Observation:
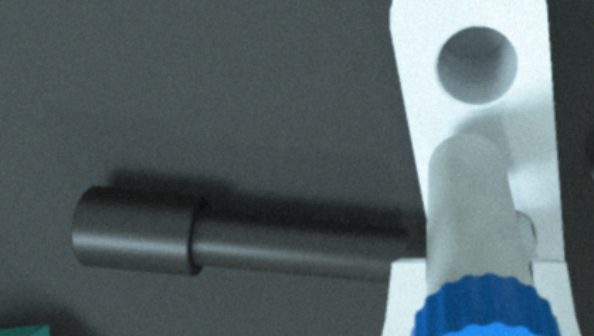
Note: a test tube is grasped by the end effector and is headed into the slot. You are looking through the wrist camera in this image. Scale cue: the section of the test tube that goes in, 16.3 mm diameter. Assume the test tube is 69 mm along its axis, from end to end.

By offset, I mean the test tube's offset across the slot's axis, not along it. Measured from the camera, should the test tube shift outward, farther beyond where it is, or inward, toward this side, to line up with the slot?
Inward

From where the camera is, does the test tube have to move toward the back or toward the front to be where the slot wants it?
front

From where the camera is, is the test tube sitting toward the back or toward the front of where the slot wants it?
back

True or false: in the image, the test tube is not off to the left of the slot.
False

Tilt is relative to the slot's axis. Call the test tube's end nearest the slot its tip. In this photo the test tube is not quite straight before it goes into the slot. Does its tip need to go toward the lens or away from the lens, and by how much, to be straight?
Toward the lens, 4°

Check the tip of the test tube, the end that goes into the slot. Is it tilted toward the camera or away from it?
Away from it

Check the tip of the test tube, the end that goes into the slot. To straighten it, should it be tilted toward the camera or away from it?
Toward the camera
